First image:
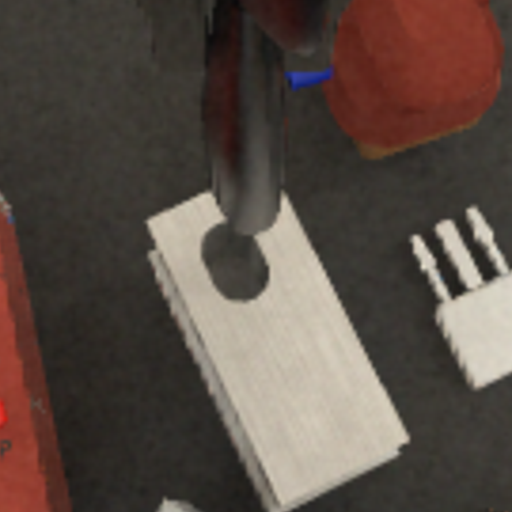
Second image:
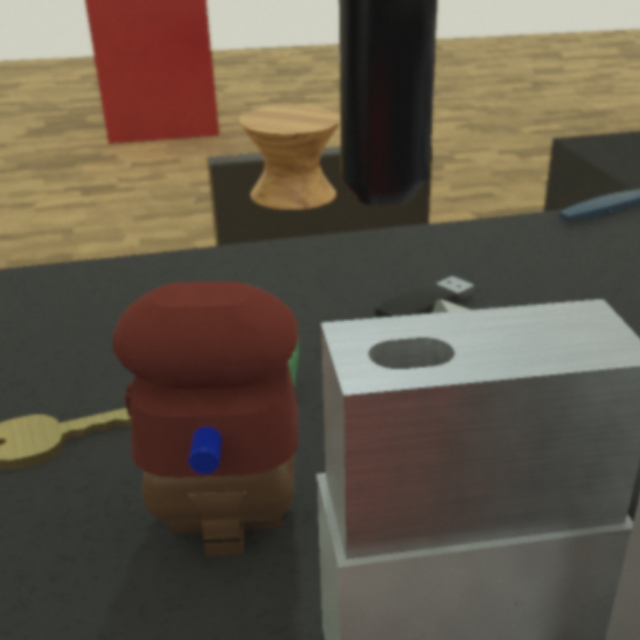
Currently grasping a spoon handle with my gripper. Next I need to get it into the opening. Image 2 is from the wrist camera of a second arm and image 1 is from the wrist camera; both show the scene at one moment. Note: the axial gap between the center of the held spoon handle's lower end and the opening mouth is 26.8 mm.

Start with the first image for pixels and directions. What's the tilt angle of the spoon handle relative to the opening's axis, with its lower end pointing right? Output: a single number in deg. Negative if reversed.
0

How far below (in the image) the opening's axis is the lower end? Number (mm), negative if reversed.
-5.7

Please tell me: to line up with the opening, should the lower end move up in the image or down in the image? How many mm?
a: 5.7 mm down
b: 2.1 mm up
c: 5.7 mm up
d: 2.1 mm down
a

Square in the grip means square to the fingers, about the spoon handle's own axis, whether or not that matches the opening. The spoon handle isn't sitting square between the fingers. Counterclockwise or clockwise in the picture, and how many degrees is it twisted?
Counterclockwise, 27°

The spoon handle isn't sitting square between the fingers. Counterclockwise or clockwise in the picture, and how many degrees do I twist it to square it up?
Clockwise, 27°

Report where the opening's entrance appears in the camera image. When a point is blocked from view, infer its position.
x=234, y=261

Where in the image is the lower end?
x=244, y=198

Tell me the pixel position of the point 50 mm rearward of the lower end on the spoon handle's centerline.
x=244, y=113

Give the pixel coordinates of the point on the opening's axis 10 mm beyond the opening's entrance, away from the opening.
x=234, y=251

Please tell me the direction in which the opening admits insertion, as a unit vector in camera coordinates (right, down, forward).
[0.00, 0.30, 0.95]

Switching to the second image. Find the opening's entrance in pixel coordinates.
x=411, y=352

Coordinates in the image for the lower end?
x=385, y=198

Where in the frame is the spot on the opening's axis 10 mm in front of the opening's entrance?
x=413, y=301

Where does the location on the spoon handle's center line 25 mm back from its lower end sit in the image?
x=387, y=30

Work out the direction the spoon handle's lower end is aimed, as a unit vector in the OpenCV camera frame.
[-0.01, 0.82, 0.58]

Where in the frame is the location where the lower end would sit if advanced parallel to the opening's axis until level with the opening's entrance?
x=382, y=344

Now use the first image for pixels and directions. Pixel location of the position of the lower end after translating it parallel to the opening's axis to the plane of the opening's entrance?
x=244, y=231

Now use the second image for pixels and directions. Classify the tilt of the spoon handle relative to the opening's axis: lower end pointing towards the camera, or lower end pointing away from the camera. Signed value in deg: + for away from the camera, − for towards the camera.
0
